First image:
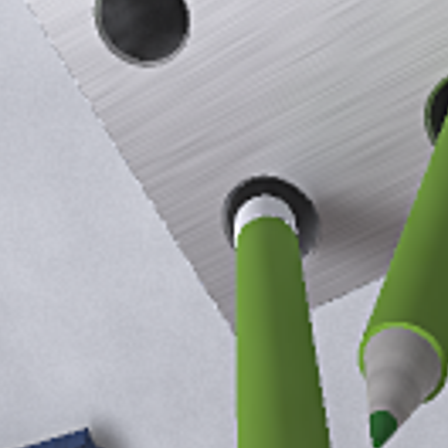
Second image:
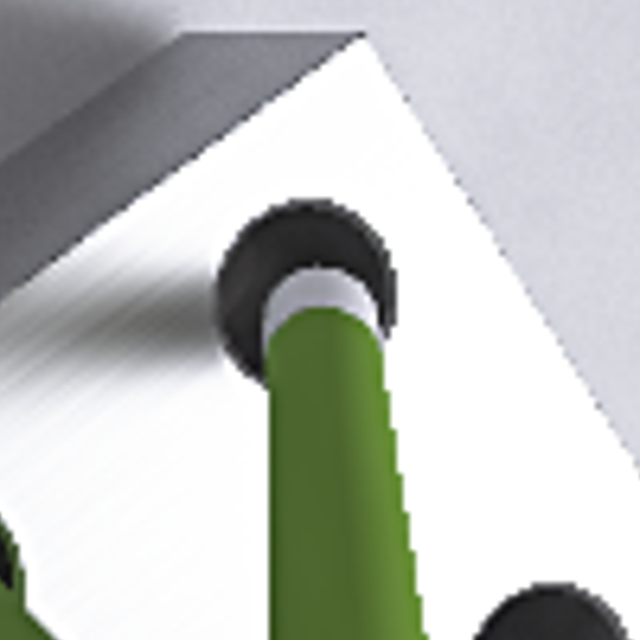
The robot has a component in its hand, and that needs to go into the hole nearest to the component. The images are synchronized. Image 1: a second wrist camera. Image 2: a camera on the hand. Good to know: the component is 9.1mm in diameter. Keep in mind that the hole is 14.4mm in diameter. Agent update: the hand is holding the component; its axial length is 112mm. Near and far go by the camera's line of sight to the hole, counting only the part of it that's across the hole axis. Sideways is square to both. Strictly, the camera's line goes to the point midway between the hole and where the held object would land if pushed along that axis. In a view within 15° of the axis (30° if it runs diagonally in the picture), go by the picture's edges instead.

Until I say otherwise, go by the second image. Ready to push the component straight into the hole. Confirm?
No. Tilt the component's rear end 16° toward the top of the picture and 13° to the far side, pivoting on its leading end. Then guide it straight in.
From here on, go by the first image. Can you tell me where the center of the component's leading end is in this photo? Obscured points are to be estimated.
[264, 223]
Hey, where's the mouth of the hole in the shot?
[270, 224]
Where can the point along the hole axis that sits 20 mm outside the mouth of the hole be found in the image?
[231, 291]
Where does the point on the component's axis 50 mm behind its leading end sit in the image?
[276, 357]
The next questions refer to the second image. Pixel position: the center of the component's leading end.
[320, 320]
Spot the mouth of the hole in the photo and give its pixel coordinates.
[307, 297]
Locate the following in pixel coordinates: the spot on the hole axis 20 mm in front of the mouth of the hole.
[394, 324]
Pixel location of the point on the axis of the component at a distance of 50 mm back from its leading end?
[341, 576]
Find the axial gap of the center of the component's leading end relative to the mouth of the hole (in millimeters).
2.9 mm
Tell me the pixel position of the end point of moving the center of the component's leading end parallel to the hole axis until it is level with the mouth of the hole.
[308, 316]
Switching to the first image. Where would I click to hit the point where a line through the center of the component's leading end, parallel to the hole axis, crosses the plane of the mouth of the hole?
[270, 215]
